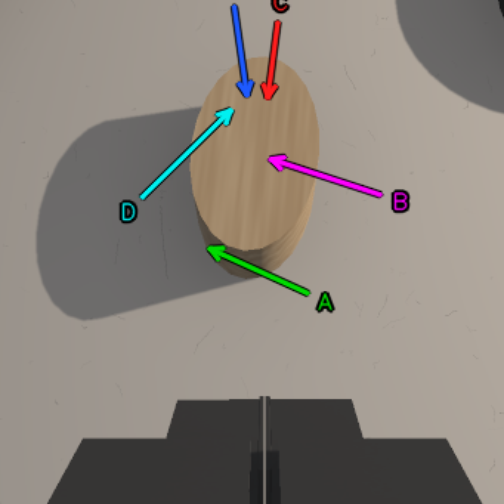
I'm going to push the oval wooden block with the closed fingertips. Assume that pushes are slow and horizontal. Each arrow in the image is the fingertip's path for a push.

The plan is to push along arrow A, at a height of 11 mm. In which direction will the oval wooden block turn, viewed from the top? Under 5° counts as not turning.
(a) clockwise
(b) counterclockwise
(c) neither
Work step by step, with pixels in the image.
The push goes from (307, 293) to (209, 248).
In the image, it goes mostly left.
The center of mass is at (255, 166).
The push's line passes below the center of mass.
Pushing left, below the center of mass, turns it clockwise.
Answer: a
